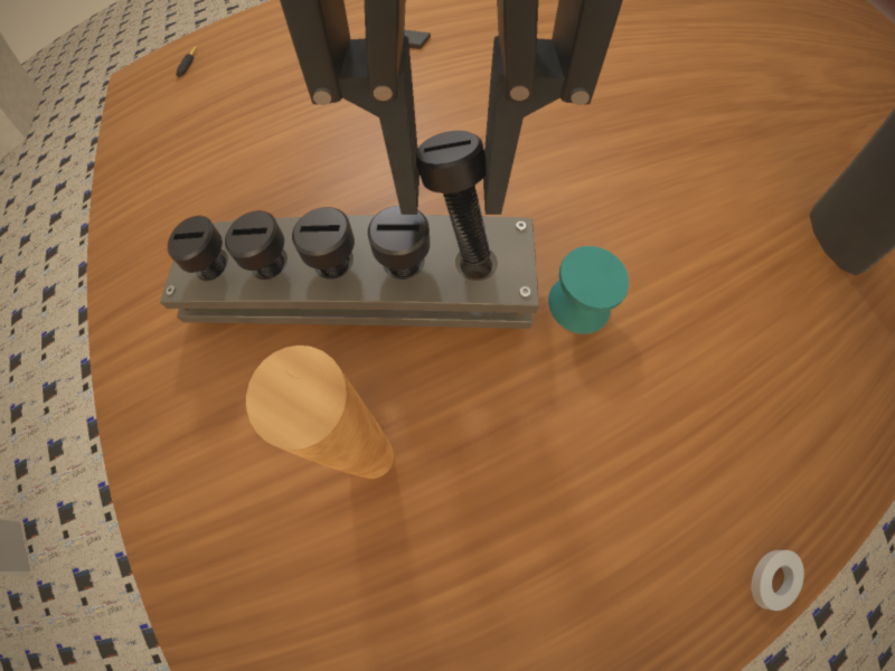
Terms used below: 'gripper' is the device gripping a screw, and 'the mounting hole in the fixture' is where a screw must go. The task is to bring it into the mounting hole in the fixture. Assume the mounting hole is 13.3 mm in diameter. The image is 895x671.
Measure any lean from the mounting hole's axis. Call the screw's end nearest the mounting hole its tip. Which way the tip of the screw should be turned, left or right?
It should be turned to the left.

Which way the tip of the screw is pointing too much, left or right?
It points too much to the right.

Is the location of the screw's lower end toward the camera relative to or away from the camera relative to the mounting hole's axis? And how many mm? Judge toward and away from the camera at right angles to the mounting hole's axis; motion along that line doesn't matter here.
Away, 1.0 mm

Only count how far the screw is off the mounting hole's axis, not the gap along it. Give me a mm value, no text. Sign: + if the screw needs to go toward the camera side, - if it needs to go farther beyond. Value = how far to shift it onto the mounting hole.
1.0

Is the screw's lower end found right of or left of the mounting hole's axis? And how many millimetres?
Left, 0.3 mm

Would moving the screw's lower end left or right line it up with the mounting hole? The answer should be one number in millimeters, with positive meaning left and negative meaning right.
-0.3

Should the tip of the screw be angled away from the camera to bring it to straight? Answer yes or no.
yes
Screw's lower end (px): (476, 255)
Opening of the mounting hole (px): (476, 262)
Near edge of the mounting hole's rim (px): (475, 276)
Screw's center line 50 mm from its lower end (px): (448, 150)
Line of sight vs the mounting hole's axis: 32°
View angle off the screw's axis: 46°
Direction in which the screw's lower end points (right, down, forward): [0.22, 0.55, 0.80]
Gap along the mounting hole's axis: 3.6 mm
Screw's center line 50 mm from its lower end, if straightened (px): (483, 168)
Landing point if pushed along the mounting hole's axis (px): (475, 260)
